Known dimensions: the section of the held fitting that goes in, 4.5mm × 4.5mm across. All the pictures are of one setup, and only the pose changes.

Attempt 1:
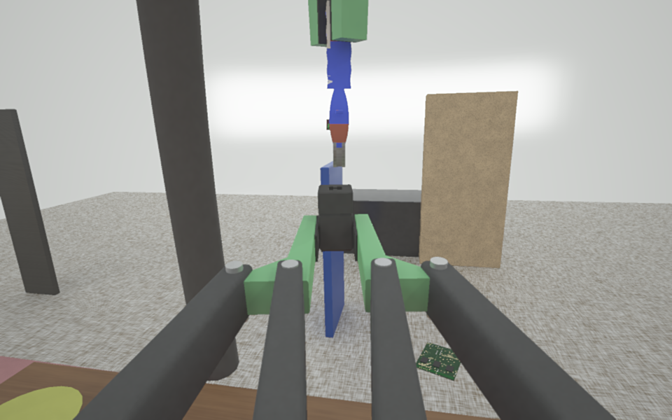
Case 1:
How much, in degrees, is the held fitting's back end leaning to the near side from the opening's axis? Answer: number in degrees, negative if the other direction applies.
0

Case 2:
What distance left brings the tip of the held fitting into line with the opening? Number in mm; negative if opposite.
2

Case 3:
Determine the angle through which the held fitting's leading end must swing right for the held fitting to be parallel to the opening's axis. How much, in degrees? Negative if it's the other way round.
1

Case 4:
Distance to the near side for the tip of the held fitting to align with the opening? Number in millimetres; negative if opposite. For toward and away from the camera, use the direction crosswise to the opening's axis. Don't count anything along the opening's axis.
0

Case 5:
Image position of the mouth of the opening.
(335, 188)

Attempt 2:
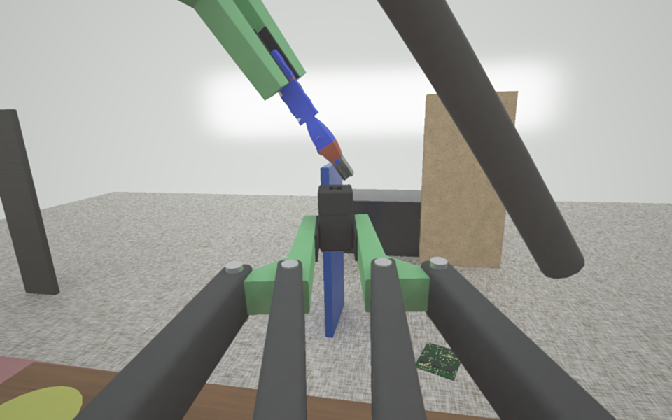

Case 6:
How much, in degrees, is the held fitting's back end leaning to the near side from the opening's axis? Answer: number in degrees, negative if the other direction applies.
2

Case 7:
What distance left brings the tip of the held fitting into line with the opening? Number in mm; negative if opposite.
6

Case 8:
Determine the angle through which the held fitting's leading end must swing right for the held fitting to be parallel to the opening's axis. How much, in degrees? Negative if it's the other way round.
-33

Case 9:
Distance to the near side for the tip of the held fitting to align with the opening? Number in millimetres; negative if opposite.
10

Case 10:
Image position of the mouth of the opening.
(335, 188)

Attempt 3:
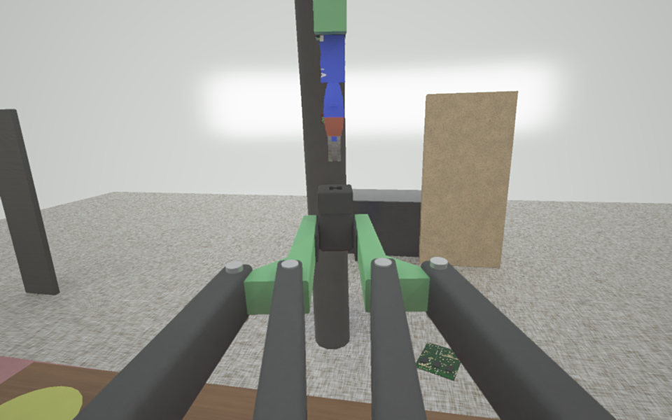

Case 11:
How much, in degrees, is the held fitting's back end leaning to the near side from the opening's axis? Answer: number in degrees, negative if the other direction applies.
0

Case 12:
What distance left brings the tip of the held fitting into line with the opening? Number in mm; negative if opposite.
0

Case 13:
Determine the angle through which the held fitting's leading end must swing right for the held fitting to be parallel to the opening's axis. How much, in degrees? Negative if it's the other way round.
0

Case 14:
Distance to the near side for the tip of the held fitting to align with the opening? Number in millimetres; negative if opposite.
0

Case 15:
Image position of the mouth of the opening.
(335, 188)
